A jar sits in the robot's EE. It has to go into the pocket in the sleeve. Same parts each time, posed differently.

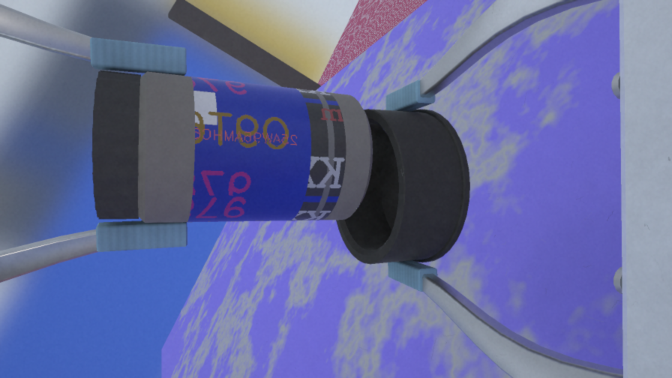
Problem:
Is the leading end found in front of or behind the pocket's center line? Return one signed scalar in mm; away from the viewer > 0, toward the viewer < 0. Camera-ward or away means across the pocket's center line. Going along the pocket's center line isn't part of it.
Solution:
-0.3

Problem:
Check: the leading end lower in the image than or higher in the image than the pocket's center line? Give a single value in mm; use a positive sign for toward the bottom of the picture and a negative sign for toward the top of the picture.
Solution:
-12.3

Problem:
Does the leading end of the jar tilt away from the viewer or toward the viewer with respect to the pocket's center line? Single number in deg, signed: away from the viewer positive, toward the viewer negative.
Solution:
0
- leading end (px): (344, 157)

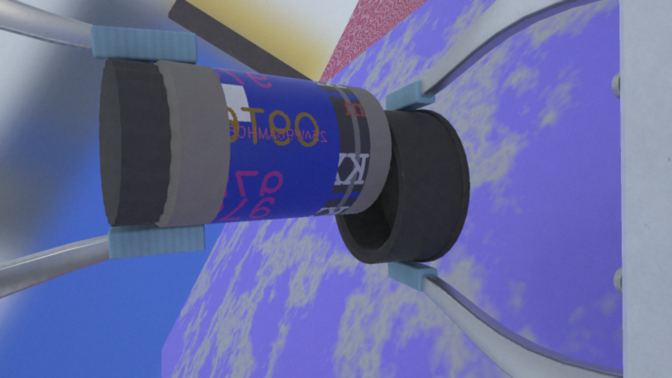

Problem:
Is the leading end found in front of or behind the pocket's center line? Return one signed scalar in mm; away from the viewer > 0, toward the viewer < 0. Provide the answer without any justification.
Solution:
-3.0

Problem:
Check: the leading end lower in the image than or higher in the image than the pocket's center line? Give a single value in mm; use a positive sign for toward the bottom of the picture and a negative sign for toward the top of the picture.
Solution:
-15.0

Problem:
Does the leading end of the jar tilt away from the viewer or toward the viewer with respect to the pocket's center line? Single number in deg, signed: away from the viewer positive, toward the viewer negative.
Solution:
+11
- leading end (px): (352, 151)

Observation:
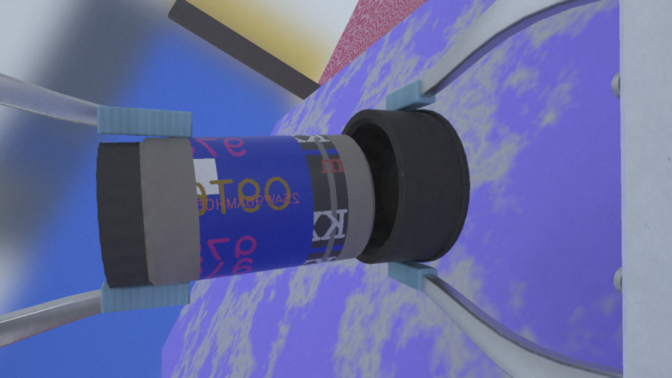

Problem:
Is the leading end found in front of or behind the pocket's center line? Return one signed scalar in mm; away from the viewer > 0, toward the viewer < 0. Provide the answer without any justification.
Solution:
-0.4

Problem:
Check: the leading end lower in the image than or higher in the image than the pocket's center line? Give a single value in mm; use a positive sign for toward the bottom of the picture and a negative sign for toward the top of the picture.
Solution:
+3.9

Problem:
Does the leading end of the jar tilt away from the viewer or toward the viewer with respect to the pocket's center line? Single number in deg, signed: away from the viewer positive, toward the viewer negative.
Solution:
-1
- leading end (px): (347, 196)

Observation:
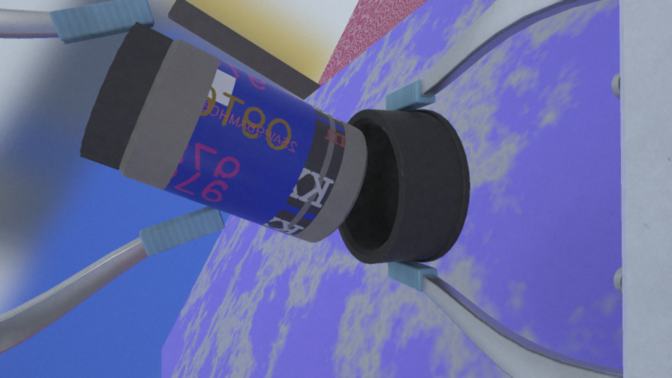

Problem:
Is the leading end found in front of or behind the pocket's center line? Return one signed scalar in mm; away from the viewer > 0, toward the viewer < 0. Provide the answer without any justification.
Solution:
+3.4

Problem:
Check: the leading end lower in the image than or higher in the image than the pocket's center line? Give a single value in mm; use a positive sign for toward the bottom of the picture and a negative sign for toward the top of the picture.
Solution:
-0.6

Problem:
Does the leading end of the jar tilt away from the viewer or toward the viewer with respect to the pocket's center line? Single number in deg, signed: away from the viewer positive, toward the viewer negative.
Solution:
+2
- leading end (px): (334, 185)
